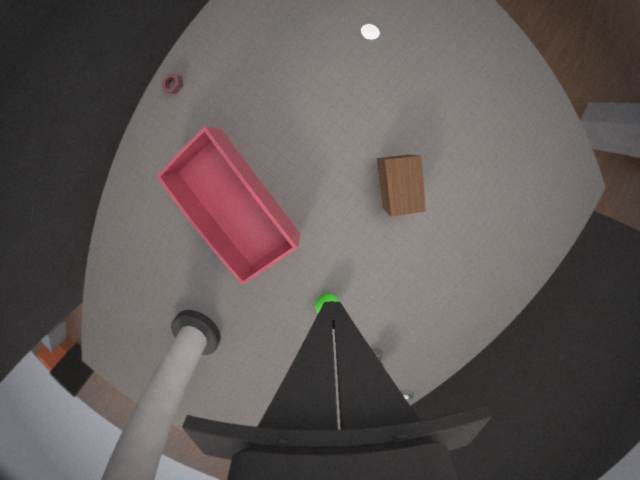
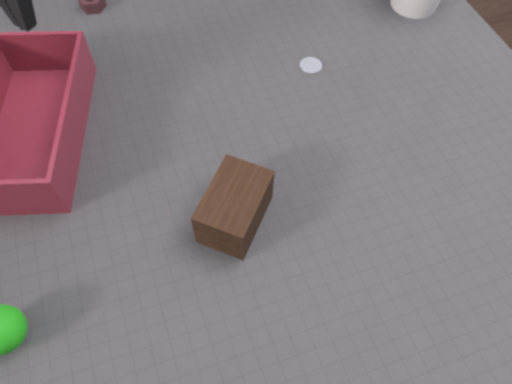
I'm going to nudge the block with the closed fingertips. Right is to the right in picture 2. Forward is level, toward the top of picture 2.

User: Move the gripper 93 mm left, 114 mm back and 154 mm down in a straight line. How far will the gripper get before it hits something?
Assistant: All the way
